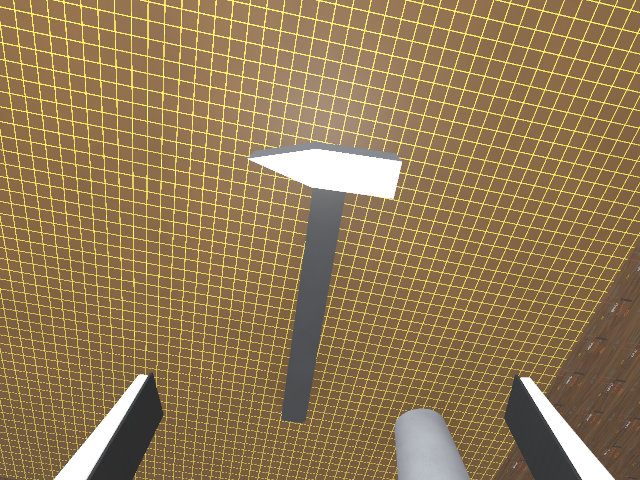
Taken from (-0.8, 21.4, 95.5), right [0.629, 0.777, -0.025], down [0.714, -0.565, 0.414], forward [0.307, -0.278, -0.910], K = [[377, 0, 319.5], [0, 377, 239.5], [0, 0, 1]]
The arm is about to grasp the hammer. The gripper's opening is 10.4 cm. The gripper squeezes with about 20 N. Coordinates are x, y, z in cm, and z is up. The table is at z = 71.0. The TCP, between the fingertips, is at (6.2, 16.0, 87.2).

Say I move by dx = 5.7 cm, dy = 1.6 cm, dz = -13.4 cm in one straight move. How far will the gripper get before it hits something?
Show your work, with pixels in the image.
Path of the gripper's tip: (331, 395) to (403, 273)
Height above the table: 16.2 cm to 2.8 cm
Nothing is in the way.
Answer: All the way

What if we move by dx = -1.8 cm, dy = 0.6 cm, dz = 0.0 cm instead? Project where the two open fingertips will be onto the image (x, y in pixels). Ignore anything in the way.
(123, 346) and (497, 347)

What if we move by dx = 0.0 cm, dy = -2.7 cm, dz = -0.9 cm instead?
(116, 409) and (422, 412)

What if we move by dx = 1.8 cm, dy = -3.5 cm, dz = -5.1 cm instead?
(183, 364) and (409, 366)

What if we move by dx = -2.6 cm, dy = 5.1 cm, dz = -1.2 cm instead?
(228, 219) and (619, 217)

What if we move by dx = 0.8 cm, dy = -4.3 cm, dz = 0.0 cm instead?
(94, 465) and (402, 469)

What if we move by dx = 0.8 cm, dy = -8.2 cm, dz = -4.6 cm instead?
(99, 405) and (316, 407)
